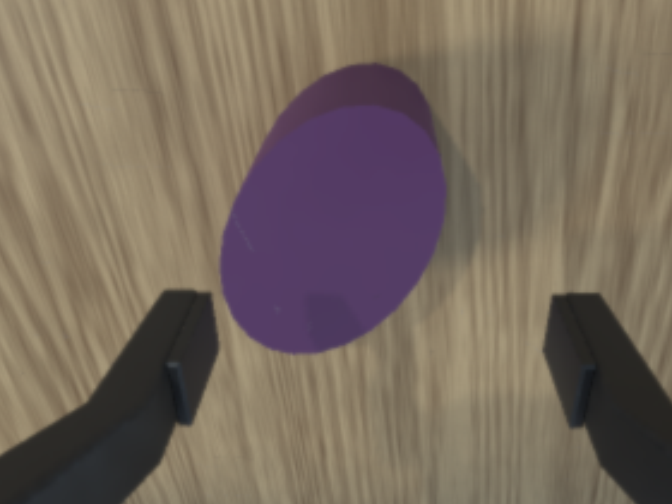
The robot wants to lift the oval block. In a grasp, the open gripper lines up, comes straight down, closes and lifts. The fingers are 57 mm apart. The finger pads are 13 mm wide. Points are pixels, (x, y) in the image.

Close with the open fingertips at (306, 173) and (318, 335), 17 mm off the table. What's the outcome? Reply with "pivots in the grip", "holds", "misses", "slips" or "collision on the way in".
collision on the way in
